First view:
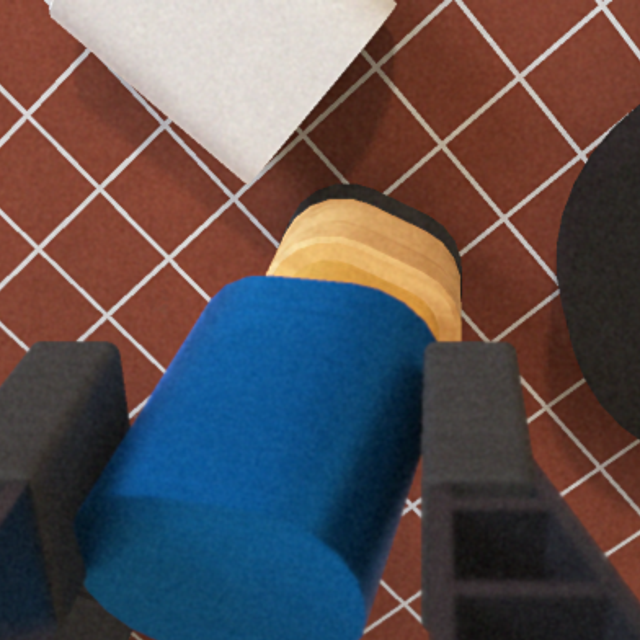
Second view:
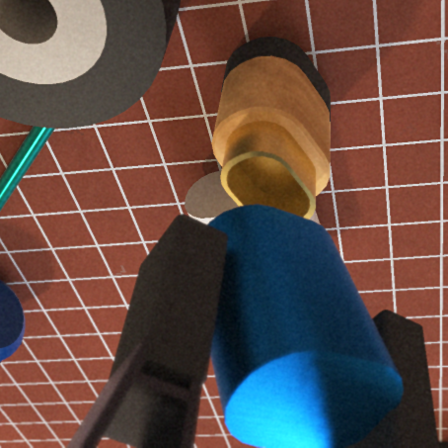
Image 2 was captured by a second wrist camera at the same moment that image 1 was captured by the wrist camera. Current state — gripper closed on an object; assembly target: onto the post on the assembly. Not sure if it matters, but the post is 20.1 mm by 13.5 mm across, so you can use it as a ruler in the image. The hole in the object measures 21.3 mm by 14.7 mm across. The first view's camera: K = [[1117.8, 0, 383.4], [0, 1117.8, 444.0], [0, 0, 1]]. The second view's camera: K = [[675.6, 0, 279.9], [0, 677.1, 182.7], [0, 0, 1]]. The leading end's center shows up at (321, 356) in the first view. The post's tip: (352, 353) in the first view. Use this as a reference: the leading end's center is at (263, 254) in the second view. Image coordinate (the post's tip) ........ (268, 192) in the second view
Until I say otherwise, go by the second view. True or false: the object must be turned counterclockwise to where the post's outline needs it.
False

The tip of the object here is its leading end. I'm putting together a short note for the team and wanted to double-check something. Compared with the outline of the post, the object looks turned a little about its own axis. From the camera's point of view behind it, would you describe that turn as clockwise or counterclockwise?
Counterclockwise

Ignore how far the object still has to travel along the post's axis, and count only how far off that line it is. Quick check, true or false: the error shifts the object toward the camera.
False

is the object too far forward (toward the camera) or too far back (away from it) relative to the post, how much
too far back, 4.8 mm

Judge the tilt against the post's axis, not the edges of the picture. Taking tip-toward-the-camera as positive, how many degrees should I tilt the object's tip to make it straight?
8 degrees

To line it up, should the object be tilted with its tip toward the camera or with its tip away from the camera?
Tilt it 8° with its tip toward the camera.

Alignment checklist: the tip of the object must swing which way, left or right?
right

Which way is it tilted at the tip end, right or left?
left

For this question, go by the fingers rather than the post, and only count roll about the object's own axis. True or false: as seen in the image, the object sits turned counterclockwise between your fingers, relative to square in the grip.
True
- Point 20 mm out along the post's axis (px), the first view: (336, 429)
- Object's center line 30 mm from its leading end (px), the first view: (224, 565)
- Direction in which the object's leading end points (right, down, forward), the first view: [0.24, -0.66, 0.72]
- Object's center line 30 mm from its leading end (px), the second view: (312, 392)
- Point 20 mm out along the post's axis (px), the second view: (261, 277)
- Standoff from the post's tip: 11.0 mm
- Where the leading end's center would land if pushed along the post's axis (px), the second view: (267, 211)
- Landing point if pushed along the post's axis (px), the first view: (331, 319)

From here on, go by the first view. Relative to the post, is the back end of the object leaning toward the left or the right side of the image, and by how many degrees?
Toward the left side, 7 degrees

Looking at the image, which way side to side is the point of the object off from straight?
Right

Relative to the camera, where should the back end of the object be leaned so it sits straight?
Toward the camera

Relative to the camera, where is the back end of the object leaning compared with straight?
Away from the camera
